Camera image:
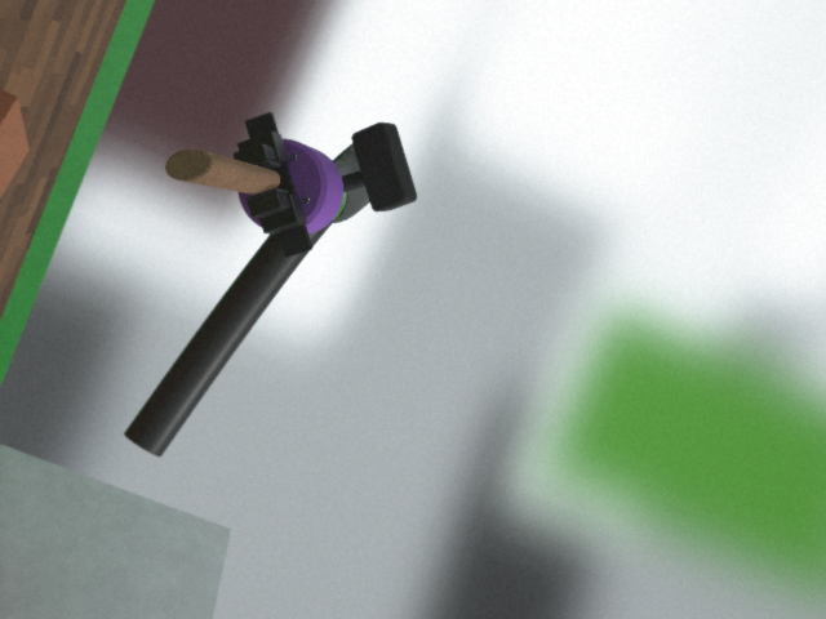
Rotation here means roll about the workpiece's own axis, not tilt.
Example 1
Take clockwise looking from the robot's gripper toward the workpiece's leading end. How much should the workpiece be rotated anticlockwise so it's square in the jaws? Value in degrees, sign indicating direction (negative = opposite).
-8
